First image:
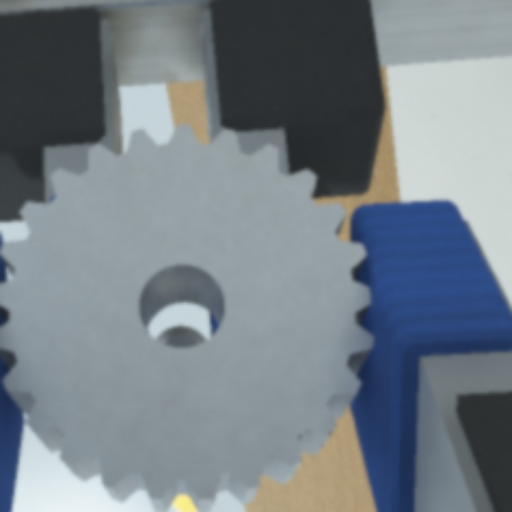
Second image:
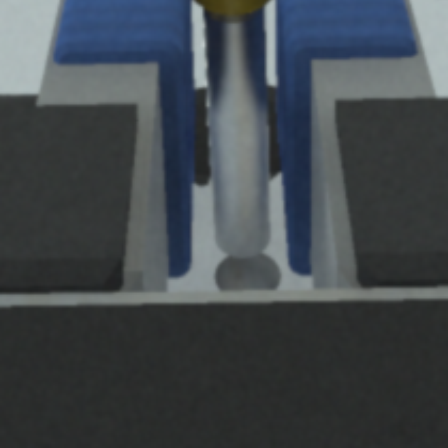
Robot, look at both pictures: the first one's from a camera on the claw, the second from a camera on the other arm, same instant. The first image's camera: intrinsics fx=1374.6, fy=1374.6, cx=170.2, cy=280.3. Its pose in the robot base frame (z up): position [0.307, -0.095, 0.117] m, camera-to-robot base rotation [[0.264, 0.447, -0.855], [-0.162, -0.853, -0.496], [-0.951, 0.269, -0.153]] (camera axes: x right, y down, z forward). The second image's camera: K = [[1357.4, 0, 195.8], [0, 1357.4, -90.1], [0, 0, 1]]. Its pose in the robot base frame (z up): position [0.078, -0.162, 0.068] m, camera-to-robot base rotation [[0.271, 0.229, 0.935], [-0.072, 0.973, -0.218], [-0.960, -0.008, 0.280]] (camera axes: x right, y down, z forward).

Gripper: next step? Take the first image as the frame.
It's lined up and straight, so push it straight on.
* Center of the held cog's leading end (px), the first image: (184, 340)
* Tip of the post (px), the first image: (180, 352)
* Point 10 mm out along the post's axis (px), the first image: (179, 328)
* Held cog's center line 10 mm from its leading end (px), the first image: (182, 313)
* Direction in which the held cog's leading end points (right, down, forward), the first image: [0.02, 0.25, 0.97]
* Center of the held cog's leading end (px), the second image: (247, 275)
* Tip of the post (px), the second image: (242, 244)
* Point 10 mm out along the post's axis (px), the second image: (245, 315)
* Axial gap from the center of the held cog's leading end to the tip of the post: 4.1 mm
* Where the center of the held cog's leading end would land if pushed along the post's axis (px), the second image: (246, 246)
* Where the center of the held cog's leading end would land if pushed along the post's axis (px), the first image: (184, 349)
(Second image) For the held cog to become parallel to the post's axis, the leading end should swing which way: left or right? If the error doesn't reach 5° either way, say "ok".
ok
